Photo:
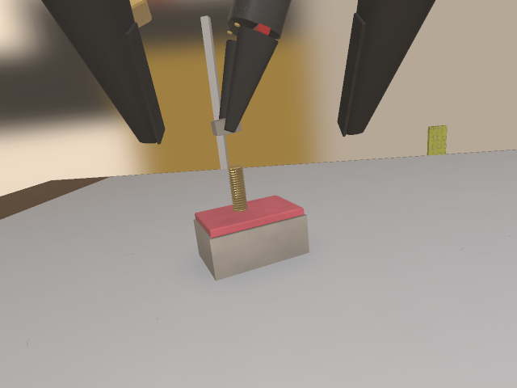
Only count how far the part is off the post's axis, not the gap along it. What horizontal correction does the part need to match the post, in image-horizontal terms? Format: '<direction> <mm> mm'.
right 3.6 mm
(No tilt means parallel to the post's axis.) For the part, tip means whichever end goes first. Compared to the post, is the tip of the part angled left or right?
Right.
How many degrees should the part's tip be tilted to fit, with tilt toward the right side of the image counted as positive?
-4°
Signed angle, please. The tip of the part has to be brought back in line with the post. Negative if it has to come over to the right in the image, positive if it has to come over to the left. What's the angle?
4°
